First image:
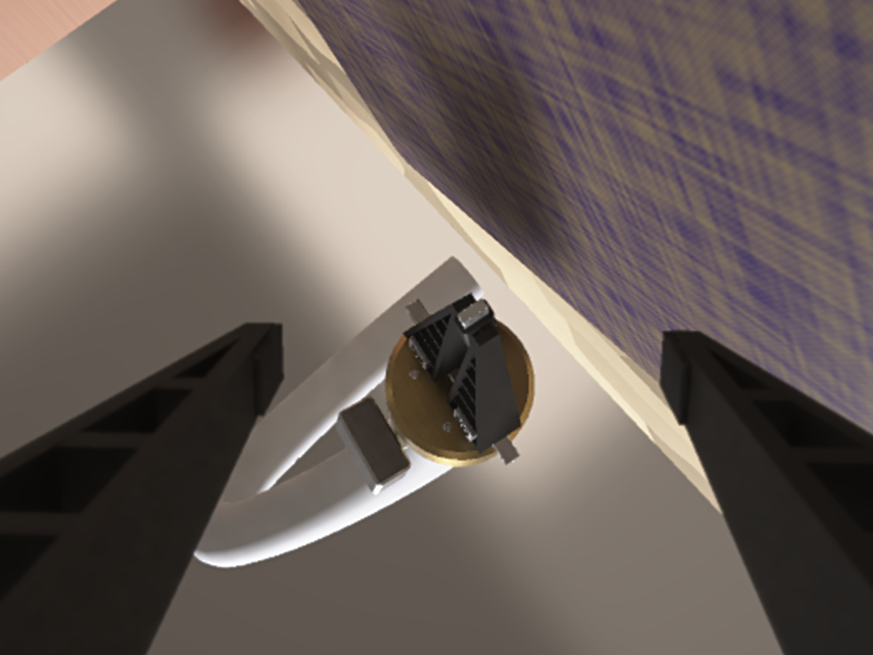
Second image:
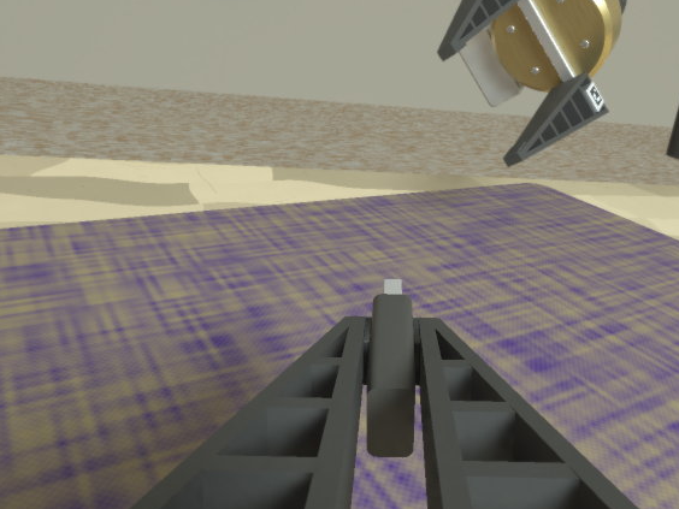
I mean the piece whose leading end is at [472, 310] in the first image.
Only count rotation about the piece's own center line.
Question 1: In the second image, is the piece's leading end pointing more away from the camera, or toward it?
Away
